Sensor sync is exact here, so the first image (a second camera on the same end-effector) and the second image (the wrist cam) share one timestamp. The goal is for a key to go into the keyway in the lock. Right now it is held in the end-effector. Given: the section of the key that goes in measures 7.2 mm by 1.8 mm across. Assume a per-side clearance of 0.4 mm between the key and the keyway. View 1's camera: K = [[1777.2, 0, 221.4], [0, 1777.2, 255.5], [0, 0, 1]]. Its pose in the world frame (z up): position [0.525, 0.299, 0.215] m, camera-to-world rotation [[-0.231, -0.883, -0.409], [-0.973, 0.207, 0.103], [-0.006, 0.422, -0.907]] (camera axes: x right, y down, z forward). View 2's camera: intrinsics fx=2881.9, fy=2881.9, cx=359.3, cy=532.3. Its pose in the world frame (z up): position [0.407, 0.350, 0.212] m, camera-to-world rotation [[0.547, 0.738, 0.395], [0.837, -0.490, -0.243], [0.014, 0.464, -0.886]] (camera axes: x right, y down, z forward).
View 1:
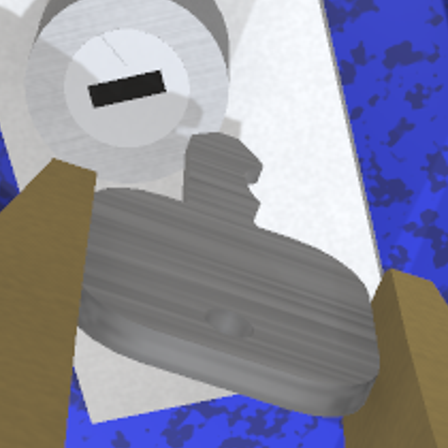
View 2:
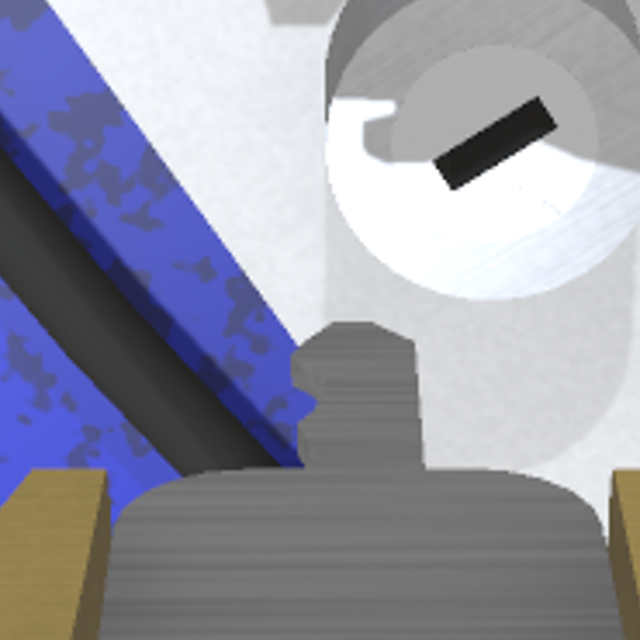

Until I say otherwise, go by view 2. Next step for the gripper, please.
Roll the key 33 degrees counterclockwise, as seen from its rear end. Move the key 10 mm right and 4 mm towards the camera. Then push it straight in.
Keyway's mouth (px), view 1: (126, 89)
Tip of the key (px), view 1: (225, 143)
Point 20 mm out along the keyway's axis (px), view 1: (115, 159)
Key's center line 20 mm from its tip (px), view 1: (223, 229)
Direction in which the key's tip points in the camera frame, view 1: [0.01, -0.42, 0.91]
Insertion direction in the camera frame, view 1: [0.01, -0.42, 0.91]
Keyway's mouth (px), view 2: (494, 144)
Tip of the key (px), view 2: (351, 335)
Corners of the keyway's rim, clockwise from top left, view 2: (431, 160), (537, 95), (558, 127), (452, 192)
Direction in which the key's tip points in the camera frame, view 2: [-0.01, -0.46, 0.89]
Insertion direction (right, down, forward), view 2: [-0.01, -0.46, 0.89]
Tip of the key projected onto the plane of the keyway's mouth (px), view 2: (348, 215)
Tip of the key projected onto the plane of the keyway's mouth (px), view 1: (225, 77)
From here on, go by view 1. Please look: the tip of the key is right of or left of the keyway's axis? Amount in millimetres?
10 mm right
